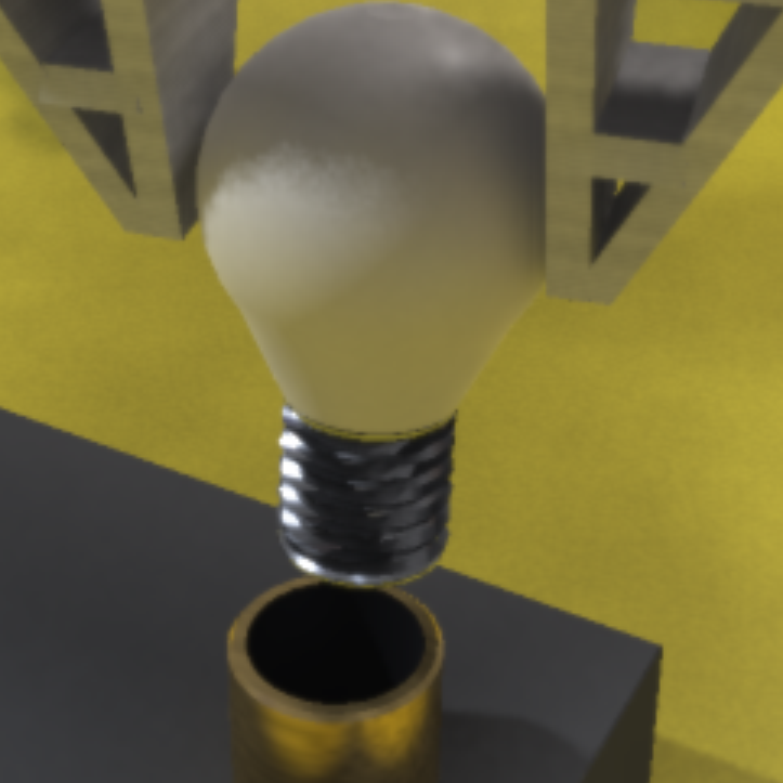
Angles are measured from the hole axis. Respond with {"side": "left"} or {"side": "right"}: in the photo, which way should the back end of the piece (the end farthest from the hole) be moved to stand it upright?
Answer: {"side": "left"}
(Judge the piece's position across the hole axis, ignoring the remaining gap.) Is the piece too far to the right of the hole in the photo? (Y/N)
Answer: Y
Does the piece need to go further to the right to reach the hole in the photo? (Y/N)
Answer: N
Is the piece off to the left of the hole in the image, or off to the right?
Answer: It's off to the right.
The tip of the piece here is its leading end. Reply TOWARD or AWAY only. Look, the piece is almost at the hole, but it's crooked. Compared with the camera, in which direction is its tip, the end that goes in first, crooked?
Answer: TOWARD
